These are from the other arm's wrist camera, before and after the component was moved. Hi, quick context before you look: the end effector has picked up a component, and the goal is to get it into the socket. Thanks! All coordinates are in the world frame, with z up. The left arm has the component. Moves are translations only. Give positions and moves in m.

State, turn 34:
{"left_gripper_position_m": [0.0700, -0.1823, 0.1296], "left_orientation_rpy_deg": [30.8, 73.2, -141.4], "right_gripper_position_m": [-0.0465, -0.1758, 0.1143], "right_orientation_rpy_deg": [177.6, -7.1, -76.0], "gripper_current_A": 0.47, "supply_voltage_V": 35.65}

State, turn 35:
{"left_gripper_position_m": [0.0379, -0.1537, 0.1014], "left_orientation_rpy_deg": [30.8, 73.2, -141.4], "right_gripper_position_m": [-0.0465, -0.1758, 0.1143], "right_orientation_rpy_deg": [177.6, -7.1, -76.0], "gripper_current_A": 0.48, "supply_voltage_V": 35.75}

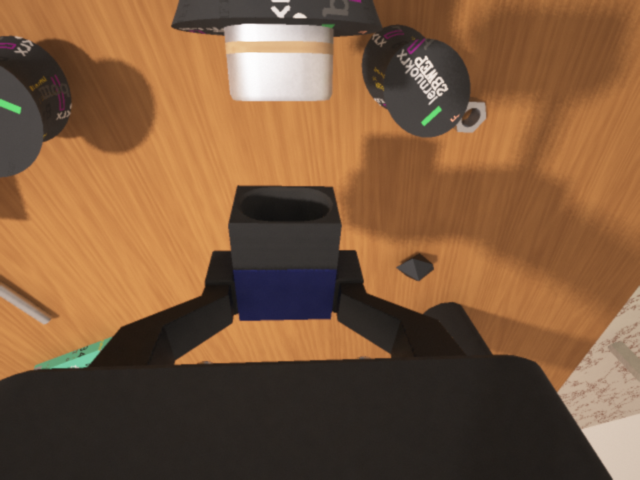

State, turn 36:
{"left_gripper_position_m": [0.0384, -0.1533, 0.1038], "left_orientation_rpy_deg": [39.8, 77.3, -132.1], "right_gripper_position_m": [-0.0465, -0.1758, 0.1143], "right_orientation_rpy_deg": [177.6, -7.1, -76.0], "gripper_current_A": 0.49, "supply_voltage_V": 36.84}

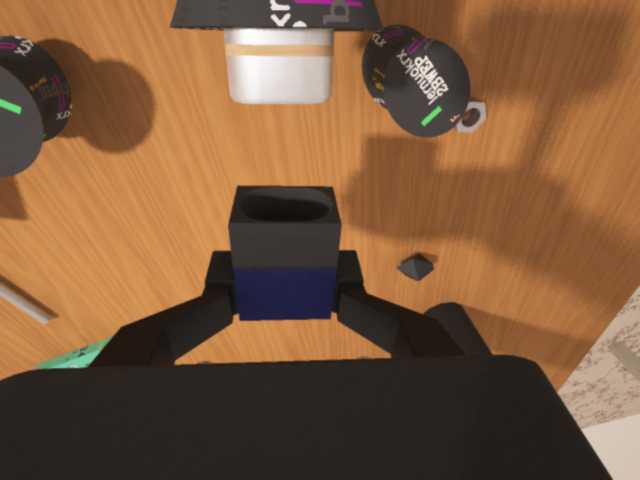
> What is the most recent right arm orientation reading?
[177.6, -7.1, -76.0]
